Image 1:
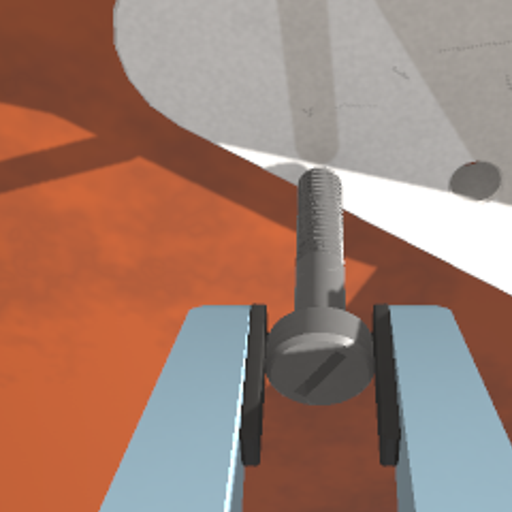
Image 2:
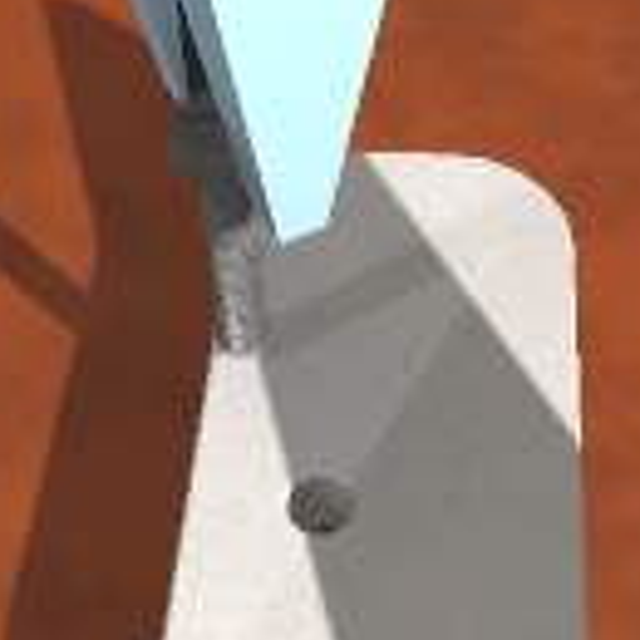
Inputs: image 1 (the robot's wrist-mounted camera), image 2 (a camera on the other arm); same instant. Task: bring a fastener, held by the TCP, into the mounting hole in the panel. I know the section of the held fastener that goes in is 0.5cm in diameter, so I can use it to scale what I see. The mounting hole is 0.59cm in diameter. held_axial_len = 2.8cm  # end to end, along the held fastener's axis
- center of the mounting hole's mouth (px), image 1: [476, 183]
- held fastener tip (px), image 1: [319, 183]
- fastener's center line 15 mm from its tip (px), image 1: [319, 274]
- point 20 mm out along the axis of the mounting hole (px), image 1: [506, 306]
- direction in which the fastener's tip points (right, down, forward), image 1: [0.00, -0.63, 0.78]
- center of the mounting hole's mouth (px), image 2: [319, 502]
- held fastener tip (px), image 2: [244, 337]
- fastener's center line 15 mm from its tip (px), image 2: [233, 225]
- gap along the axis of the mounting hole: 2 mm
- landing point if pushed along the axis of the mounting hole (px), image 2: [245, 353]
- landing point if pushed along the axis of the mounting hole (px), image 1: [319, 171]
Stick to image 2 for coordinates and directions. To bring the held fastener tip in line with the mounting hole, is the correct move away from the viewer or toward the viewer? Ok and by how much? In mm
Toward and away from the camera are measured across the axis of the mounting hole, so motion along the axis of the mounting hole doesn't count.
17 mm toward
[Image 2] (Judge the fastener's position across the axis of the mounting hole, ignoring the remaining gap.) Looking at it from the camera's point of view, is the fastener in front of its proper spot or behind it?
behind
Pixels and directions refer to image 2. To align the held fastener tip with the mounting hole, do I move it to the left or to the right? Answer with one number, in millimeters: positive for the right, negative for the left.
6
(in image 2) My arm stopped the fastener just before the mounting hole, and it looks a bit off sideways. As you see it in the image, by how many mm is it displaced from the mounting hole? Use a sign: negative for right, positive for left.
+6 mm
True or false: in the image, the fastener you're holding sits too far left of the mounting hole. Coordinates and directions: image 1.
True
